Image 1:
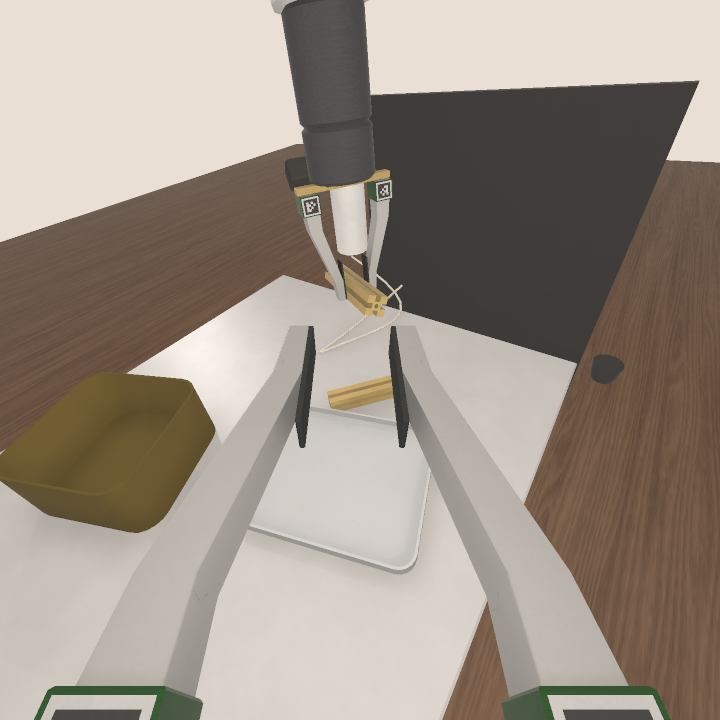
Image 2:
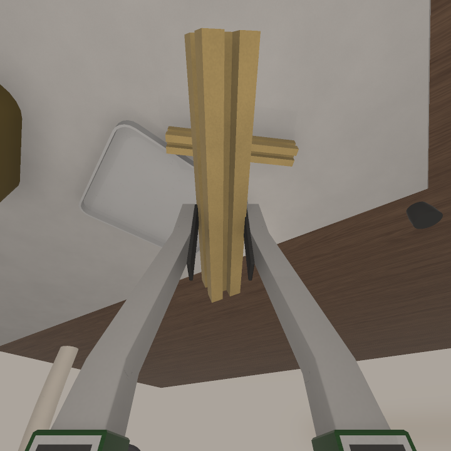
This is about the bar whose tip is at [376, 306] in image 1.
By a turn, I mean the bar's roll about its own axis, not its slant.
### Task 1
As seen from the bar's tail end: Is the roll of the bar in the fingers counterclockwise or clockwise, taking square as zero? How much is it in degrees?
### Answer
22 deg counterclockwise
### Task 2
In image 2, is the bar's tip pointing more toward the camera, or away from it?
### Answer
Away
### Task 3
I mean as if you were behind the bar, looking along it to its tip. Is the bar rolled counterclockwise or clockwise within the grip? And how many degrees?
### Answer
22 deg counterclockwise
